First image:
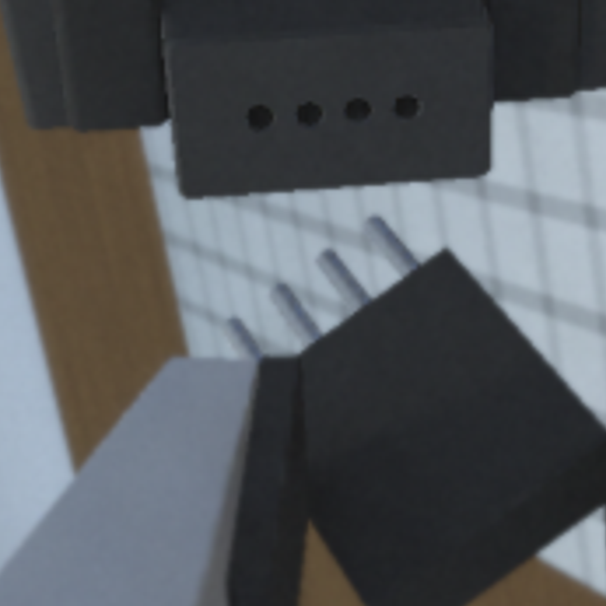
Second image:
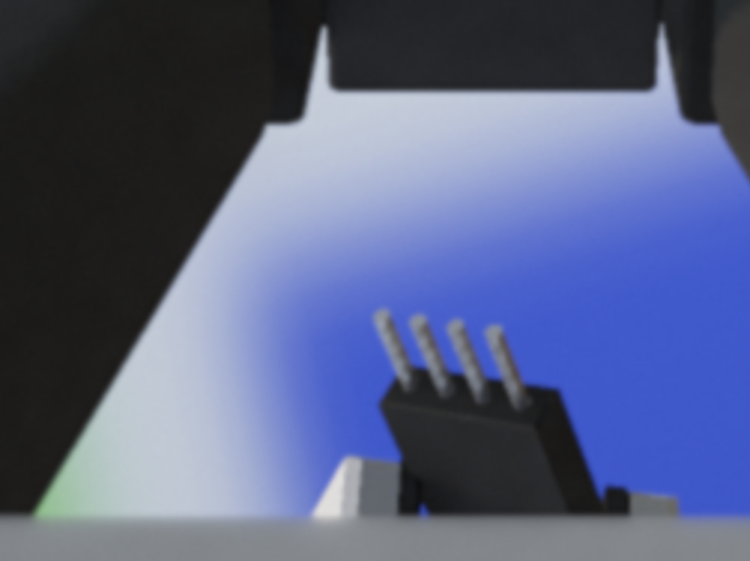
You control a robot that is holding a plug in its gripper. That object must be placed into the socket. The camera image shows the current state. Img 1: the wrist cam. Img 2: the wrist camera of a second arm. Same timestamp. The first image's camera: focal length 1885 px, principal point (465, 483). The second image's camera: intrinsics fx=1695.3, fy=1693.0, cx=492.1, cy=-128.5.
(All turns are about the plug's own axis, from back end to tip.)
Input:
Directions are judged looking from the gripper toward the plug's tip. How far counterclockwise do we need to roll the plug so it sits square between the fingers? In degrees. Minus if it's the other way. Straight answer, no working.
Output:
-26
